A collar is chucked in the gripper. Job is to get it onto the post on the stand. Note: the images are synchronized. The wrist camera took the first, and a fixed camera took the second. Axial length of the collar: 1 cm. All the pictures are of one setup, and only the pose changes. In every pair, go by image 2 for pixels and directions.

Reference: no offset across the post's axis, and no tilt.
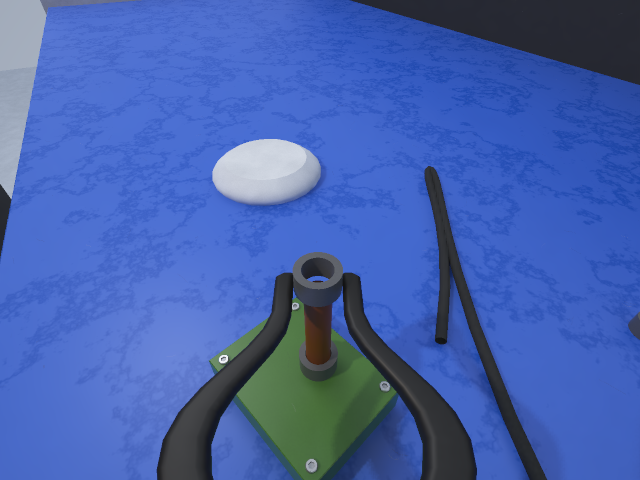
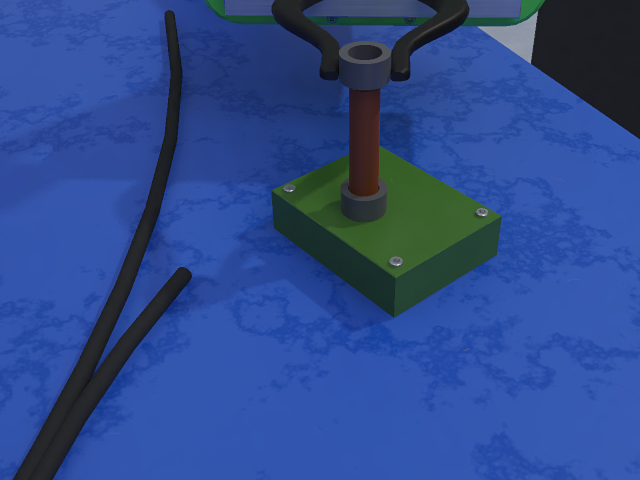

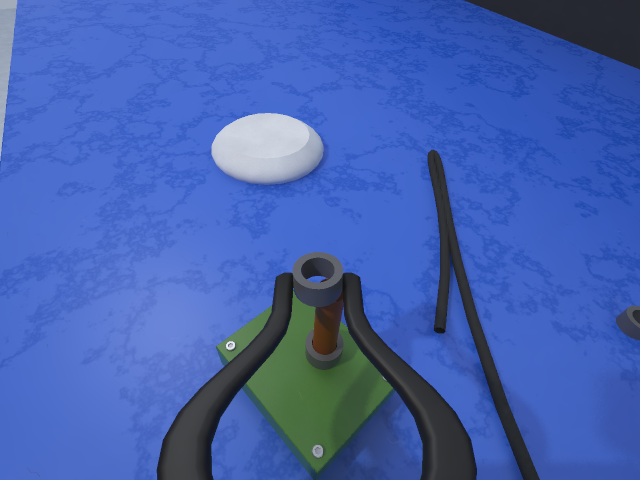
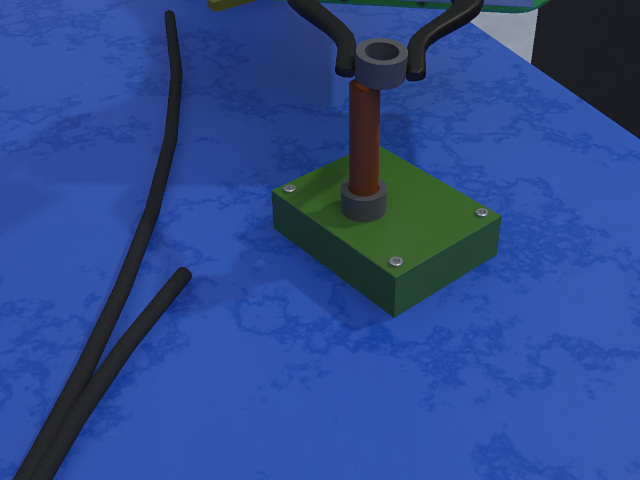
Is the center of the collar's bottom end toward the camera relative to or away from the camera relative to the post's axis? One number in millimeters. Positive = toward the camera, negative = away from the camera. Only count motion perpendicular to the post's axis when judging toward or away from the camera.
-1.1
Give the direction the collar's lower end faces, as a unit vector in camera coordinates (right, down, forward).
[-0.02, 0.73, 0.68]

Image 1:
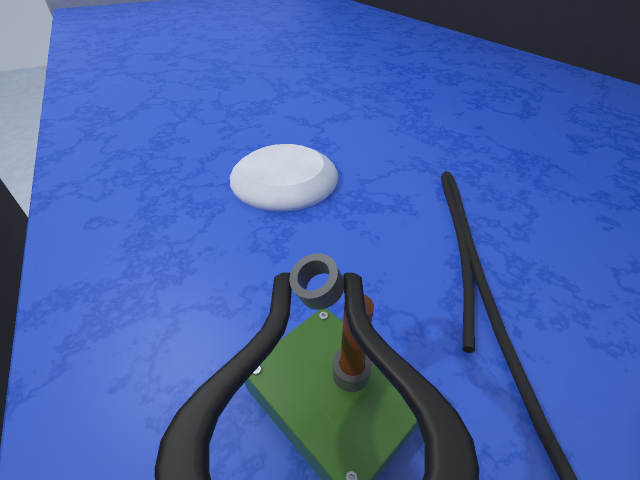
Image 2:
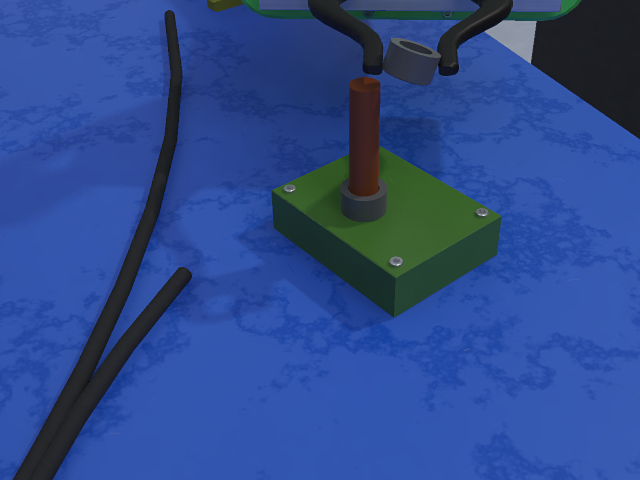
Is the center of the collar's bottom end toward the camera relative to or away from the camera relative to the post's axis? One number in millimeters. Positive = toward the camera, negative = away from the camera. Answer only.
4.0
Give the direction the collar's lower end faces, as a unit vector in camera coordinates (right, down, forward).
[-0.29, 0.86, 0.42]

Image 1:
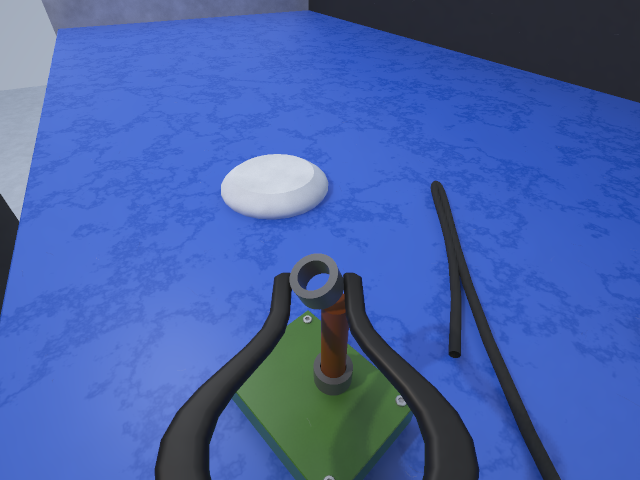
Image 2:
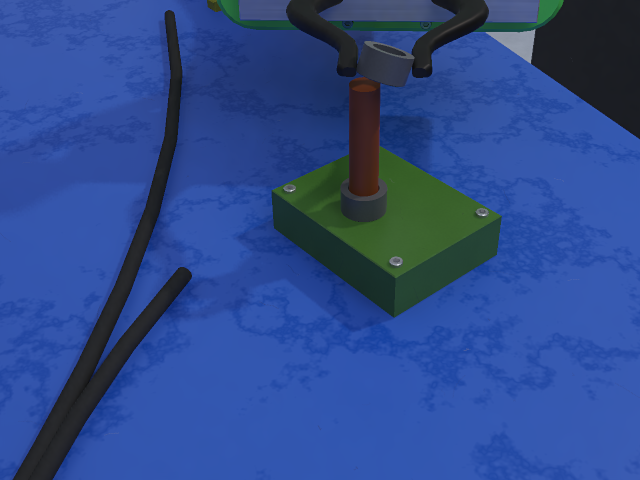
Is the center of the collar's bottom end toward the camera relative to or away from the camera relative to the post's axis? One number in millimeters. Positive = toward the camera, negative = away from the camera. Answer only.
3.8
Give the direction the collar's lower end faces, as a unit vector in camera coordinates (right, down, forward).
[-0.28, 0.88, 0.38]

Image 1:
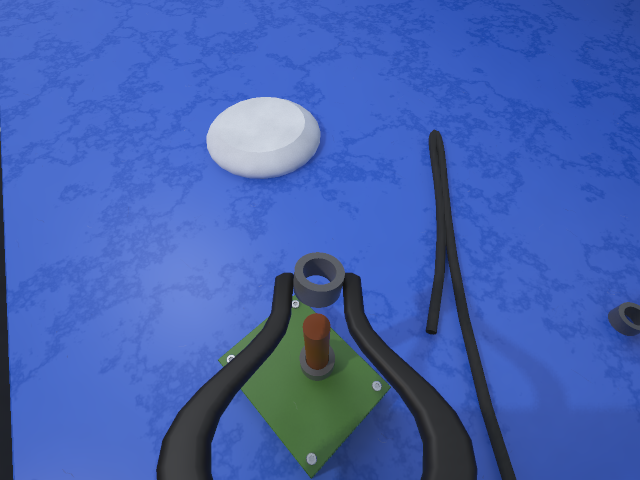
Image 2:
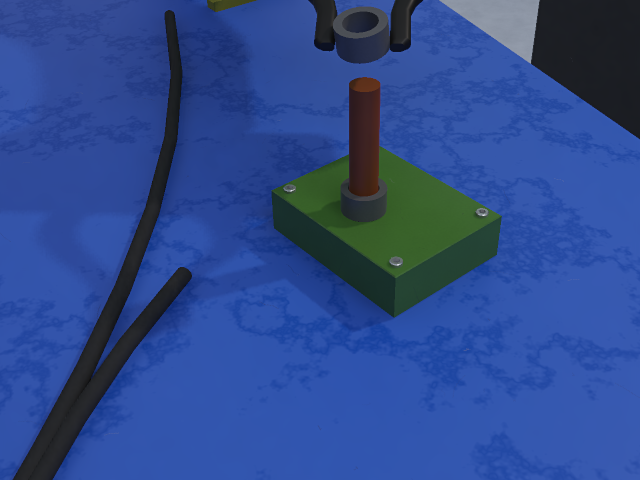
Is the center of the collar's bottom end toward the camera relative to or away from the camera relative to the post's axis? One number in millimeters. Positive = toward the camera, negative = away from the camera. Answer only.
8.4
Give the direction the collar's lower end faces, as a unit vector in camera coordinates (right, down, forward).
[0.14, 0.67, 0.73]
